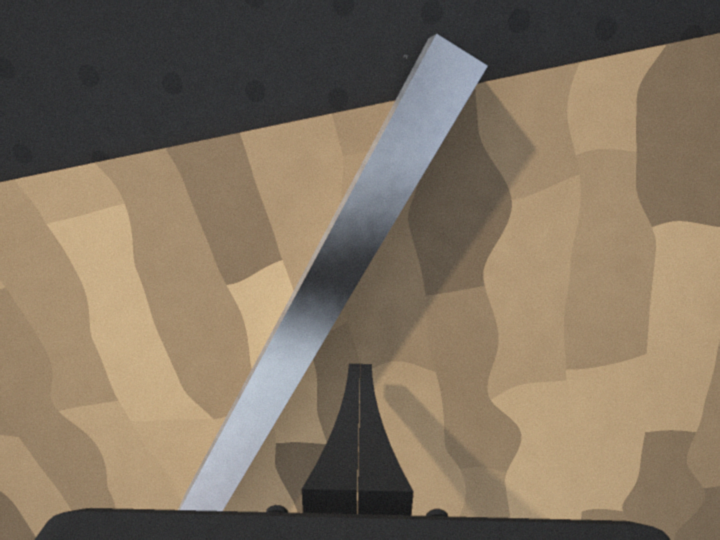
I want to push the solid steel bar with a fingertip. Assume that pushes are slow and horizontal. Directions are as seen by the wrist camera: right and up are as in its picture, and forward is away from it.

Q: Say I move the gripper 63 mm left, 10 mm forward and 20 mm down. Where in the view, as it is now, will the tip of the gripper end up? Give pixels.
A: (204, 414)

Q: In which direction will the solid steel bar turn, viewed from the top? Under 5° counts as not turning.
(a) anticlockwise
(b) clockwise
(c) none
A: b
